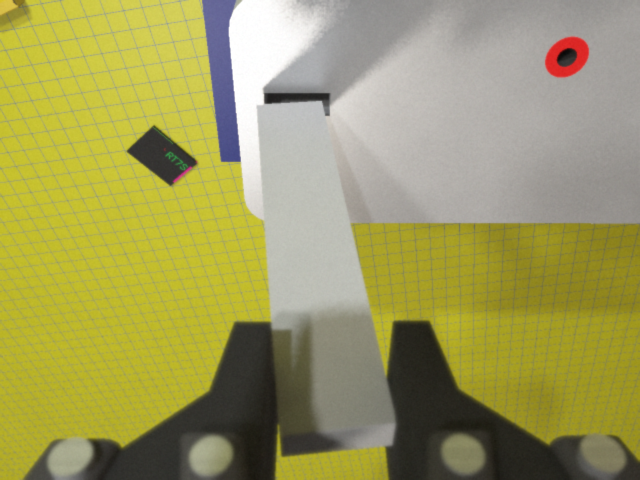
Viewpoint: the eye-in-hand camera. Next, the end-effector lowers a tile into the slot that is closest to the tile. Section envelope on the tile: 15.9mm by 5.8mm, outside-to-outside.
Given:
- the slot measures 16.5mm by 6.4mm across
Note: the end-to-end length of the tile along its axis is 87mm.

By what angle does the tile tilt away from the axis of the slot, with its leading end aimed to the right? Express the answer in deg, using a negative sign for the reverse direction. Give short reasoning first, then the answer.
Leading end at (289, 113)
50 mm back along its center line: (310, 253)
If it were straight, that would be at (280, 247)
The difference has a component of 30.2 px to the right
At about 5.49 px/mm, that's 30.2 / 5.49 = 5.5 mm
Its rear end leans asin(5.5 / 50) = 6° that way, so its leading end points to the left
Final answer: -6

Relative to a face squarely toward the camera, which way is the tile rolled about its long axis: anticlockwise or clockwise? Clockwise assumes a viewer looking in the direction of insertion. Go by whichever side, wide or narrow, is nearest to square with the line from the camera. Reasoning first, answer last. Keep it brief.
Across its leading end, its midline runs from (256, 114) to (321, 111)
Square to the camera, that would run from (257, 117) to (321, 108)
So it's rolled about 6° clockwise
Final answer: Clockwise

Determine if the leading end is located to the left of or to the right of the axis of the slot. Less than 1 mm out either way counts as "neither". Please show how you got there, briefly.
Leading end at (289, 113), slot at (297, 104)
Gap along the axis ≈ 4.2 mm
Pushed straight in, it lands at (289, 104)
Its miss has a component of 7.4 px to the left
Scale that way ≈ 4.0 px/mm
Offset = 7.4 / 4.0 = 1.8 mm
Final answer: Left

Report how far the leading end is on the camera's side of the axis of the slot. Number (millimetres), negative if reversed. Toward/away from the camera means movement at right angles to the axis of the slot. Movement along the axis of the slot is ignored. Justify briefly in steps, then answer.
Leading end at (289, 113), slot at (297, 104)
Gap along the axis ≈ 4.2 mm
Pushed straight in, it lands at (289, 104)
Its miss has a component of 0.7 px further from the camera
Scale that way ≈ 3.63 px/mm
Offset = 0.7 / 3.63 = 0.2 mm
Final answer: -0.2

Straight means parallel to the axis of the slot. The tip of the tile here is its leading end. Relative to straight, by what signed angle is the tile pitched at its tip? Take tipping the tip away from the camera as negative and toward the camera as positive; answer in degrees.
+2°
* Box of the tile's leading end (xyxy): [255, 100, 321, 125]
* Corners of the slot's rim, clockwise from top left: (263, 92), (330, 93), (330, 116), (265, 116)
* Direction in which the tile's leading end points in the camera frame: [-0.11, -0.67, 0.73]
